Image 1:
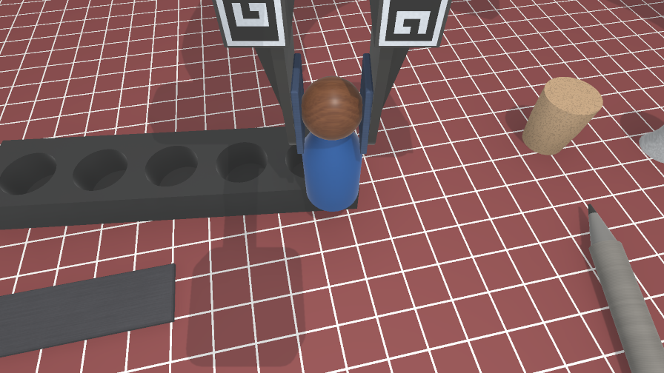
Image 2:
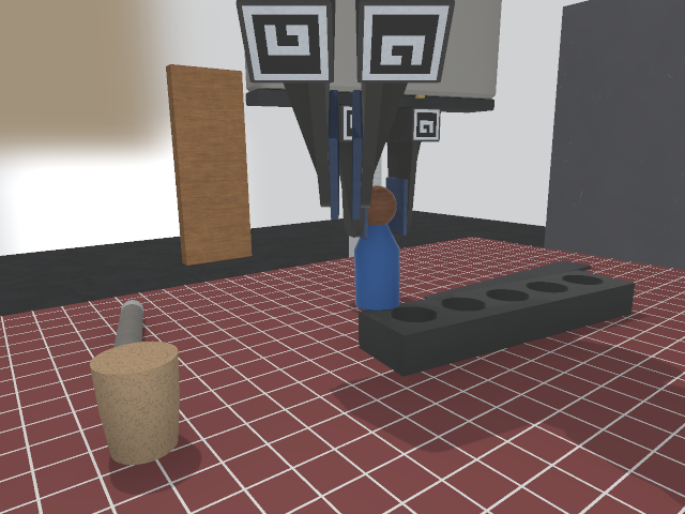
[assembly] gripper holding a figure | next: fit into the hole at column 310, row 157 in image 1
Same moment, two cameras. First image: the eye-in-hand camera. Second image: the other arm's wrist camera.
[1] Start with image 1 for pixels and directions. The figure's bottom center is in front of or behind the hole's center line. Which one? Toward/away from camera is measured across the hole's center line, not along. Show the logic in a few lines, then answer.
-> Image 1: bottom at [332, 189], hole at [310, 157]
Image 2: bottom at [377, 304], hole at [413, 314]
Let g be the gap along the axis, d the offset away from image 1's camera, and s the offset to the right in image 1
s ≈ 10.1 mm
In image 1 it looks -15.5 mm out along the axis: 0.63 g + 0.78 d - 0.03 s = -15.5
In image 2 it looks 4.6 mm out along the axis: 0.95 g - 0.26 d - 0.19 s = 4.6
Solving: g = 1.3 mm, d = -20.5 mm
Answer: In front
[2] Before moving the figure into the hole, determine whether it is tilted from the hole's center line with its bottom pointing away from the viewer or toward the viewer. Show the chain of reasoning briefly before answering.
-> If it were straight, the figure would be seen about 34° from end-on
It's seen about 31° from end-on
Its top leans 34 - 31 = 3° toward the viewer, so its bottom points away from the viewer
Answer: Away
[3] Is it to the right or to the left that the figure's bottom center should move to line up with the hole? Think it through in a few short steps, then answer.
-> Bottom at [332, 189], hole at [310, 157]
Gap along the axis ≈ 1.2 mm
Pushed straight in, it lands at [332, 190]
Its miss has a component of 20.4 px to the right
Scale that way ≈ 2.01 px/mm
Offset = 20.4 / 2.01 = 10.1 mm
Answer: Left
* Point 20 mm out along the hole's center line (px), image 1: [308, 131]
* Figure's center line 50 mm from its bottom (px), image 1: [332, 118]
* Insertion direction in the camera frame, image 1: [0.00, 0.56, 0.83]
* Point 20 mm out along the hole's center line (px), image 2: [414, 278]
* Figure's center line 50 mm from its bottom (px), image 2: [376, 216]
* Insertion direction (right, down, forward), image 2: [0.01, 0.98, 0.22]
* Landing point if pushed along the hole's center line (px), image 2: [377, 306]
